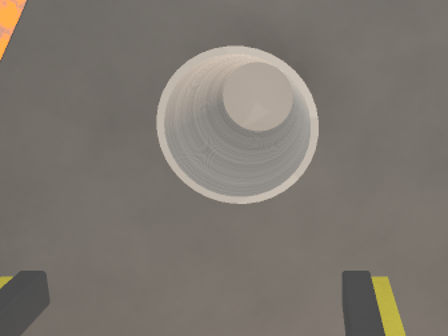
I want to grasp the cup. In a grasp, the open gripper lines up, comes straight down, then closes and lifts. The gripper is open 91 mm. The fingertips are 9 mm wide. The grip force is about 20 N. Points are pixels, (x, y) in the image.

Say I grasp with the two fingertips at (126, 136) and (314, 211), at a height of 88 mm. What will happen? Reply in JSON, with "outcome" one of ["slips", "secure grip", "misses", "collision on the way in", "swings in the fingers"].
{"outcome": "misses"}
